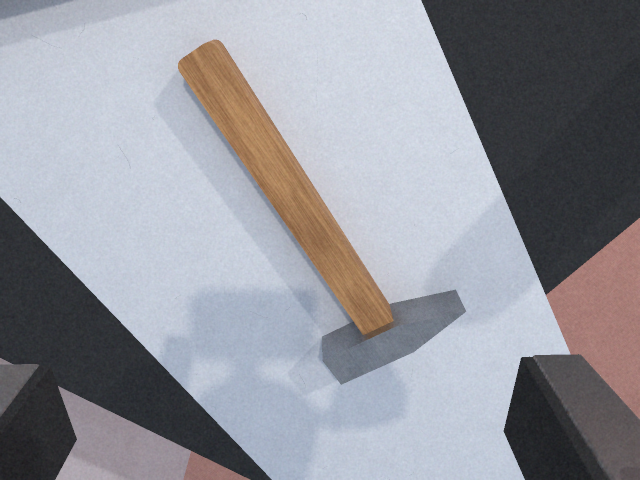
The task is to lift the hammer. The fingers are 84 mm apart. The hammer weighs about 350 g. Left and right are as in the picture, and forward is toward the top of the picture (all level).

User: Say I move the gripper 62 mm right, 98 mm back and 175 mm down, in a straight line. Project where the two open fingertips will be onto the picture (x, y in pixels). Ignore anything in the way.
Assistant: [339, 300] and [474, 297]

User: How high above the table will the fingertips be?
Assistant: 8 mm

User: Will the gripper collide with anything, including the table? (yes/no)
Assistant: yes
